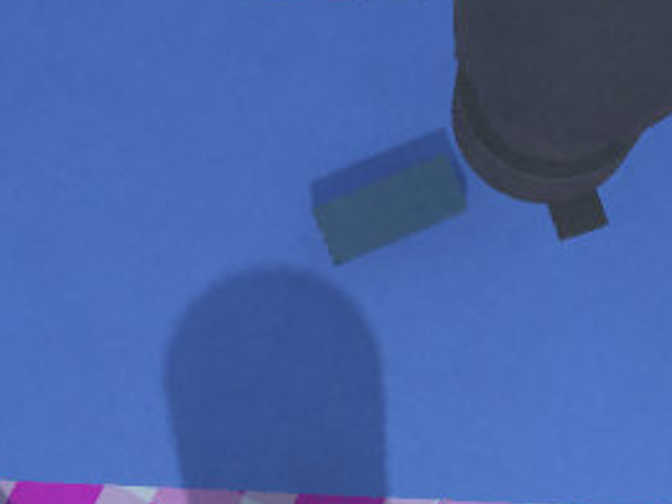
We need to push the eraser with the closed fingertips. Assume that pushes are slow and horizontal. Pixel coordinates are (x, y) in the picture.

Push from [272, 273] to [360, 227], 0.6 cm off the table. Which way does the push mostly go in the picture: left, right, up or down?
right

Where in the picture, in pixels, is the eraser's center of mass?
[389, 210]

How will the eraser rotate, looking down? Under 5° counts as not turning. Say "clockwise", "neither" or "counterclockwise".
neither
